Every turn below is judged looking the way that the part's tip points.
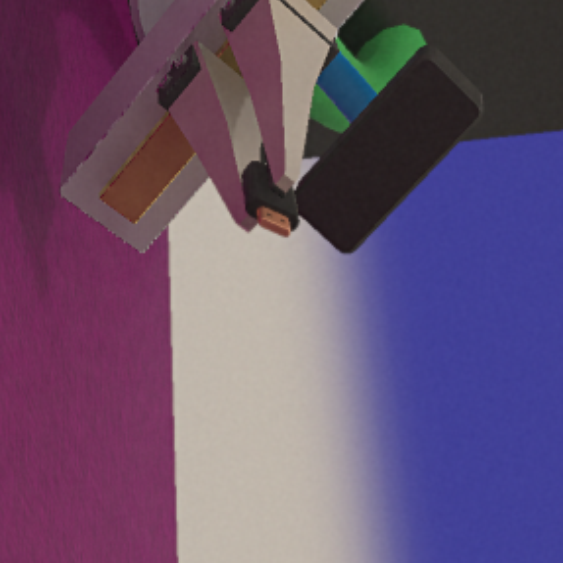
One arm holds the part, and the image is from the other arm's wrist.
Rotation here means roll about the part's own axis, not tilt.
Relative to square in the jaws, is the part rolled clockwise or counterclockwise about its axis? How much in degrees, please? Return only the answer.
Clockwise, 14°
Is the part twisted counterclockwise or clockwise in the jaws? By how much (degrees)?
Clockwise, 14°
